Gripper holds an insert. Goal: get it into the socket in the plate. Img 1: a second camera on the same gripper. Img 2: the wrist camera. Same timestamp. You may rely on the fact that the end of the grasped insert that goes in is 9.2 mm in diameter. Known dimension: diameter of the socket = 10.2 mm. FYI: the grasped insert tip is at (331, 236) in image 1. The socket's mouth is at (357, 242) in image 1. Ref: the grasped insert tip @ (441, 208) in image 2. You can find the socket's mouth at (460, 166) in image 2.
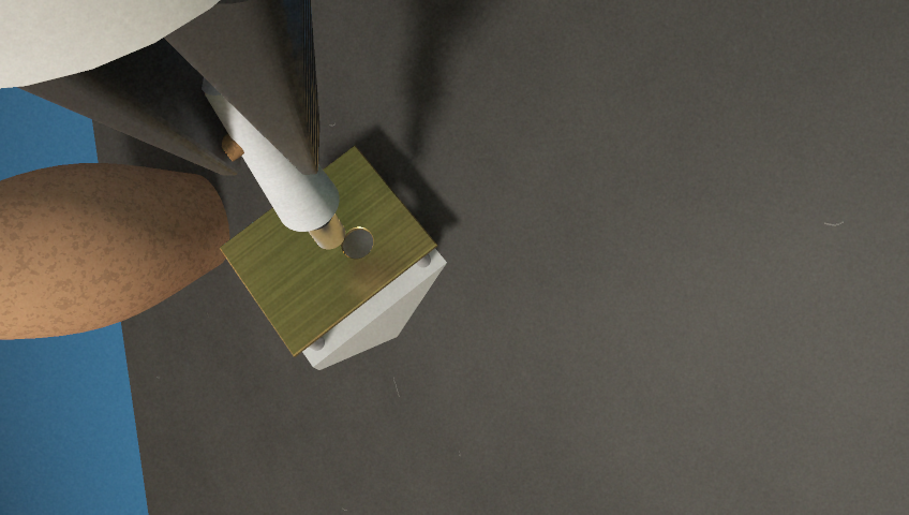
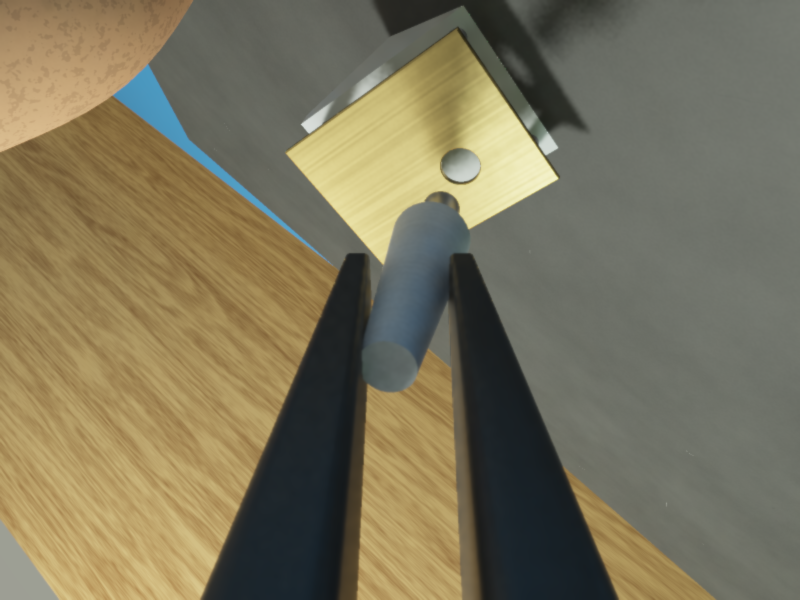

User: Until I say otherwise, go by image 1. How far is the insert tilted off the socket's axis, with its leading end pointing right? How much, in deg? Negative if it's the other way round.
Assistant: 2
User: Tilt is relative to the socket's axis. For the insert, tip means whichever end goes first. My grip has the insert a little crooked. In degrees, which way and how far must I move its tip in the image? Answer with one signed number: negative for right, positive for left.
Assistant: 2°
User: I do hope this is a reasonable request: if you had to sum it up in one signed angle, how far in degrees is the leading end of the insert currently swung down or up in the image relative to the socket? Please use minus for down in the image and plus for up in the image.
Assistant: -9°
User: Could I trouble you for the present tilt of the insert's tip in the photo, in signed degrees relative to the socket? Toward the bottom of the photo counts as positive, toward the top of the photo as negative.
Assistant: +9°
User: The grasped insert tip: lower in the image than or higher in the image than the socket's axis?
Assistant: Lower
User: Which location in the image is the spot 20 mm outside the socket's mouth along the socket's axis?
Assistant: (338, 220)
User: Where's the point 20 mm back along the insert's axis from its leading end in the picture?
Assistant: (306, 200)
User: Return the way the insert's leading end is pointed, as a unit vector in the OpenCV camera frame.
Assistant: [0.17, 0.44, 0.88]
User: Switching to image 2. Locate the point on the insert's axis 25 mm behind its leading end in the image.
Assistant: (427, 250)
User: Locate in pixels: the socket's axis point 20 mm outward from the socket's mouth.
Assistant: (454, 204)
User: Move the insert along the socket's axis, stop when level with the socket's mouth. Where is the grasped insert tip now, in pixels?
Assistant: (447, 177)
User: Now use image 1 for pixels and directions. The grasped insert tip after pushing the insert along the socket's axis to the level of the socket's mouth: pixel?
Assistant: (346, 253)
